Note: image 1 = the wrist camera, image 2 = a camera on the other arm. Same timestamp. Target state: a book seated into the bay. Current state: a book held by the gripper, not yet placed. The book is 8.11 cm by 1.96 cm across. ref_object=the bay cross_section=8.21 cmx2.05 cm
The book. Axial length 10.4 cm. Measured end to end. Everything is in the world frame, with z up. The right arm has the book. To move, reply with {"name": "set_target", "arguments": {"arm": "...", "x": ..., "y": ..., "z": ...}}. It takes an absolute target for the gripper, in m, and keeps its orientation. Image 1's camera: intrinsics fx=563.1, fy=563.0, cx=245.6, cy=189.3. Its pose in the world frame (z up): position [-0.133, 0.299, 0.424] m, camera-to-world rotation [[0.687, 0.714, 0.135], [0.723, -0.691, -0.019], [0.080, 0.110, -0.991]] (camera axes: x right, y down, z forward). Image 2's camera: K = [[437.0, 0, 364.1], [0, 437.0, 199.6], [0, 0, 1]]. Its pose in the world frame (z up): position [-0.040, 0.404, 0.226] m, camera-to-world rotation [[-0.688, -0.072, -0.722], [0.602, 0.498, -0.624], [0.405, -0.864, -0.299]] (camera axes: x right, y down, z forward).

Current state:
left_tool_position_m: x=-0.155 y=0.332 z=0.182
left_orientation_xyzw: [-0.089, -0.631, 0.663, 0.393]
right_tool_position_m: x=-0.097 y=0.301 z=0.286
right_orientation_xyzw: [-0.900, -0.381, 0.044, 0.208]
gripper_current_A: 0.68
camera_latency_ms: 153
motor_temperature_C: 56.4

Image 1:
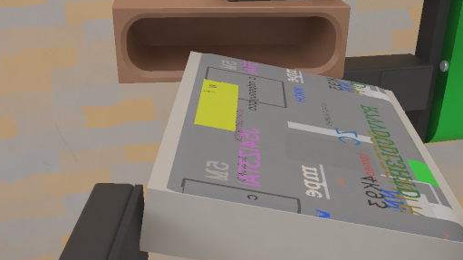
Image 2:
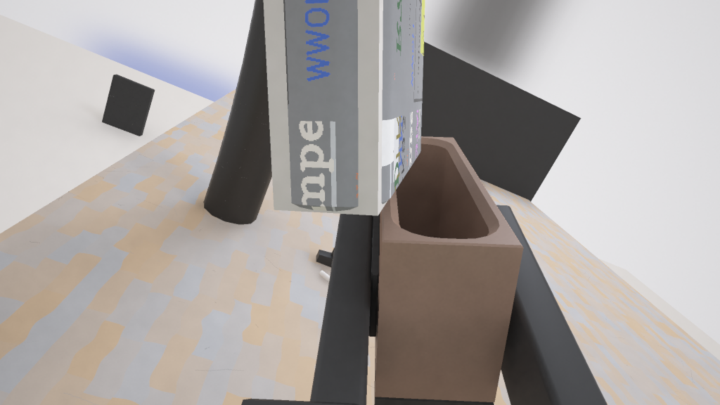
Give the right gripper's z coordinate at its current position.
0.286
